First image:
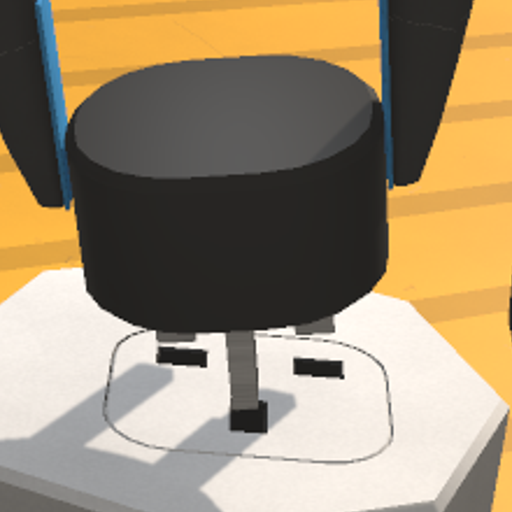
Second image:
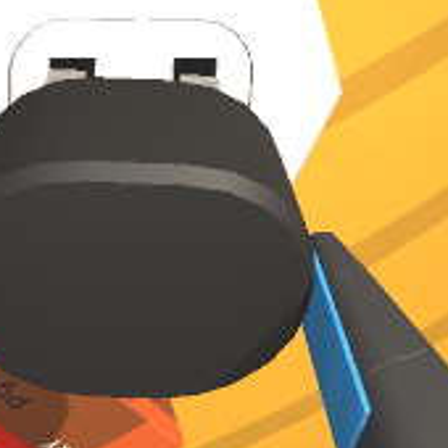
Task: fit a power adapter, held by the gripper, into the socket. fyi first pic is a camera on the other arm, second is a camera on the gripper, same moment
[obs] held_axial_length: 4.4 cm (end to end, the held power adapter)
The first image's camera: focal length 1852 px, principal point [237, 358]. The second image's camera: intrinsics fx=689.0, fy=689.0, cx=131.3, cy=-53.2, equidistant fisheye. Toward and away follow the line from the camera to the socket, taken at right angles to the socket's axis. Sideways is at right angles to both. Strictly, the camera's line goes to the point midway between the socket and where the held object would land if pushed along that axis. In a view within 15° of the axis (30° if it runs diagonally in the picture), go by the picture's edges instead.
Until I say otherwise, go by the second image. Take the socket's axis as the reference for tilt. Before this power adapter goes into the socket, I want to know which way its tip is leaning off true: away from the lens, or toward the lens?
Toward the lens
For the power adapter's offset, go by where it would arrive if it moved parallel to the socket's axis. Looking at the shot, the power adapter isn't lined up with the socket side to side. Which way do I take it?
Right
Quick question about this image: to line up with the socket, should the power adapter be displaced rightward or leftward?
It should be displaced rightward.
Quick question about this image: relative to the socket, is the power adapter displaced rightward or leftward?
It's displaced leftward.
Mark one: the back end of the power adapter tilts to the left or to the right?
left
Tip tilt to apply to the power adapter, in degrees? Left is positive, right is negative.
+11°
